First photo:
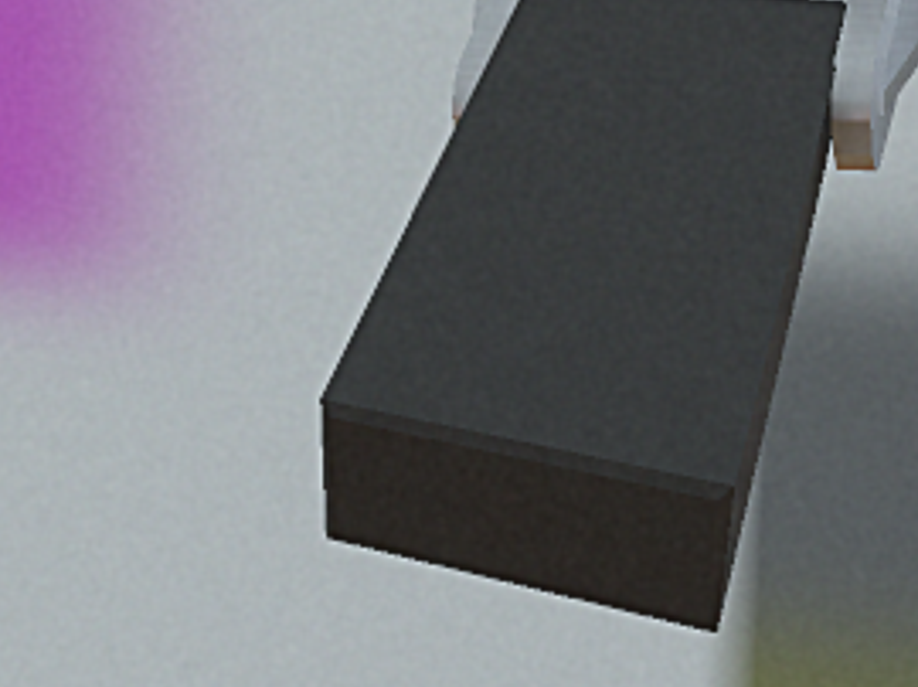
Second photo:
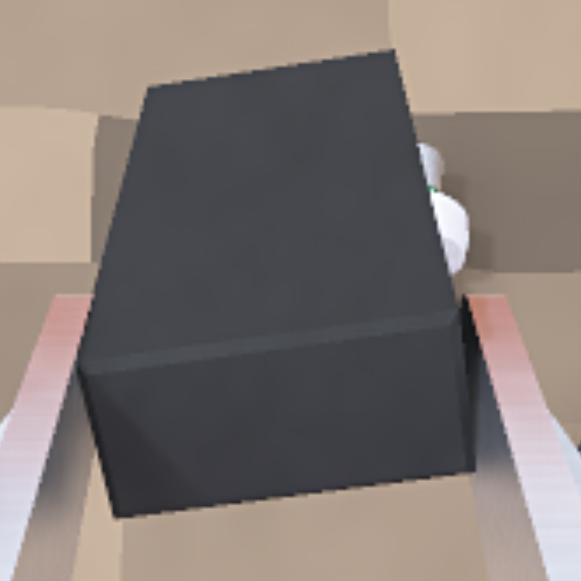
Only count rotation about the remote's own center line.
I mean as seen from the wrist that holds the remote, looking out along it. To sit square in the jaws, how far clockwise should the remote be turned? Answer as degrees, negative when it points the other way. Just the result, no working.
+9
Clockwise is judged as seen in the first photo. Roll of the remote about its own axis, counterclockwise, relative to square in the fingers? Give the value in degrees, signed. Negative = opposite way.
-9
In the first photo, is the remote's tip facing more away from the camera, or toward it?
Toward
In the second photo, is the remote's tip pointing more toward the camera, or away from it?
Away
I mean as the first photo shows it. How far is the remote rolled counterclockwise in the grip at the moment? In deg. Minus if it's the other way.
-9
